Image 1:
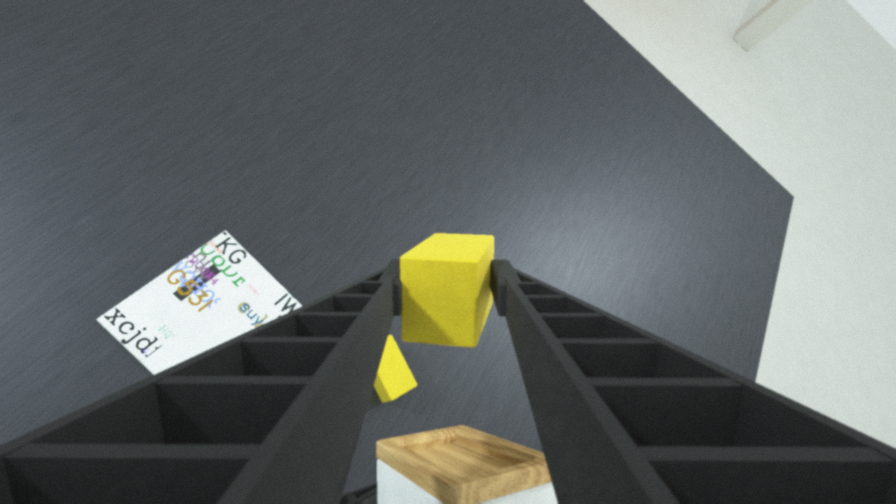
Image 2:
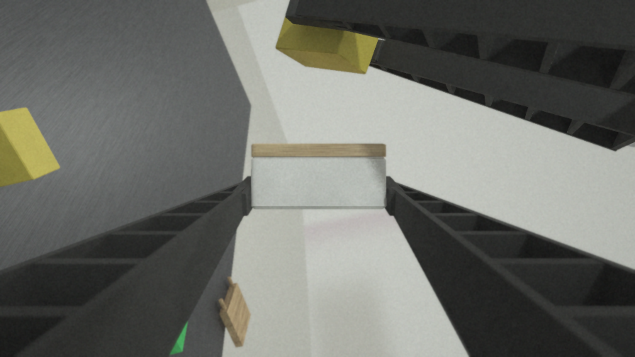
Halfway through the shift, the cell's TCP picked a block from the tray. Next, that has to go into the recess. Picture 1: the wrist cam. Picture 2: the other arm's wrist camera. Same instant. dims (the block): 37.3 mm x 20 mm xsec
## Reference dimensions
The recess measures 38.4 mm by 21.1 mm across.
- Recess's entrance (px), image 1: (458, 448)
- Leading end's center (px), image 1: (452, 320)
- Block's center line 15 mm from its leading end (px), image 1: (452, 271)
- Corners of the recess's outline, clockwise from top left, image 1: (398, 441), (456, 430), (530, 457), (461, 474)
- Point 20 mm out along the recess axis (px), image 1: (455, 377)
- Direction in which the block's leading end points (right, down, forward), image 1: [0.00, 0.98, 0.22]
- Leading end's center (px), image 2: (318, 61)
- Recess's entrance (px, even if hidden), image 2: (318, 148)
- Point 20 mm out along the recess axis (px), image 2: (318, 100)
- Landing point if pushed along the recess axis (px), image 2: (318, 148)
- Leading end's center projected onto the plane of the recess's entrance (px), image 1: (458, 448)
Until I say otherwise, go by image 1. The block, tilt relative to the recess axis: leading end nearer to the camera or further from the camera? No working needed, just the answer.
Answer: Further
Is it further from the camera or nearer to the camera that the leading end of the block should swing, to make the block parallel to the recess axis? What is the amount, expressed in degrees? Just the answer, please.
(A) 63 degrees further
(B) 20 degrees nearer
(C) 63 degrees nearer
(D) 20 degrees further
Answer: B
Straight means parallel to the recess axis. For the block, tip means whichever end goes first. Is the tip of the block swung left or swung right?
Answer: It's swung left.
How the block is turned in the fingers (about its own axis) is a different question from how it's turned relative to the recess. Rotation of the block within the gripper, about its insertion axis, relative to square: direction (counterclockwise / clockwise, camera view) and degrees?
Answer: clockwise, 12°
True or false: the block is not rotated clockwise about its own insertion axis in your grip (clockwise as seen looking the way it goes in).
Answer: False
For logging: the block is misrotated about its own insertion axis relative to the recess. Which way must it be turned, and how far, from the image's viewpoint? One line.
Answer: counterclockwise 42 degrees
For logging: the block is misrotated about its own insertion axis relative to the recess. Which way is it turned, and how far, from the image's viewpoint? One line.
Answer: clockwise 42 degrees
